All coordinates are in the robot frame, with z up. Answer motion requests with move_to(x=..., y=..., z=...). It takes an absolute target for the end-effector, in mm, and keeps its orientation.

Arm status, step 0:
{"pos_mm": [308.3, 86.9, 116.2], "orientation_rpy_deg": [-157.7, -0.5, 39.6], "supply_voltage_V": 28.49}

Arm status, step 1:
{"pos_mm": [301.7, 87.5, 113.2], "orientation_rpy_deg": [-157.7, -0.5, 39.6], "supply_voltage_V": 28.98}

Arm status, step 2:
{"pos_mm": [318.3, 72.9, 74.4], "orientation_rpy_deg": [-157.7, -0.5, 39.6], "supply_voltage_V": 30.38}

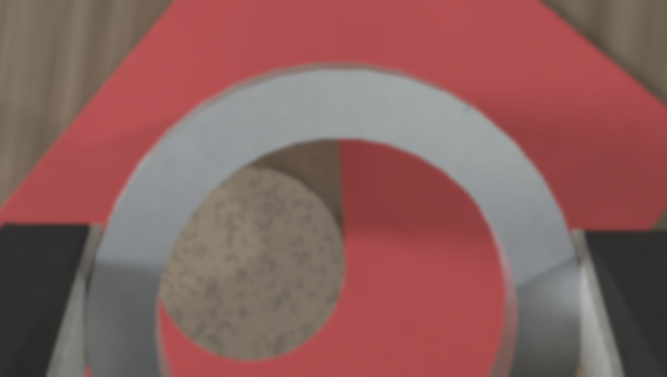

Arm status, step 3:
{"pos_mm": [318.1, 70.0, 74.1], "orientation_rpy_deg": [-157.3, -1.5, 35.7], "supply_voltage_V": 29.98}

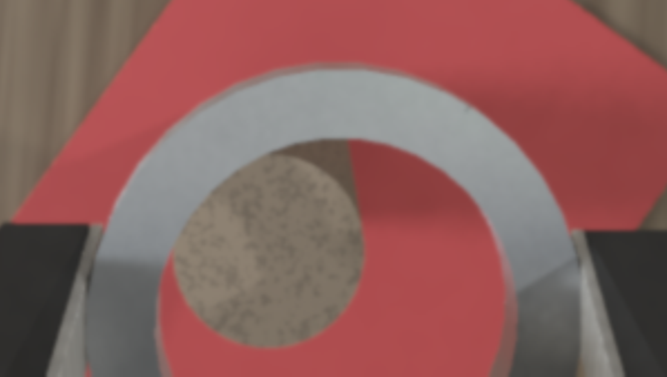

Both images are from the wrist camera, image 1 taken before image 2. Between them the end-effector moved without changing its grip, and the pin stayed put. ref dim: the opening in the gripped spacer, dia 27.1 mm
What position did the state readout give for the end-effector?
[318.1, 70.0, 74.1]
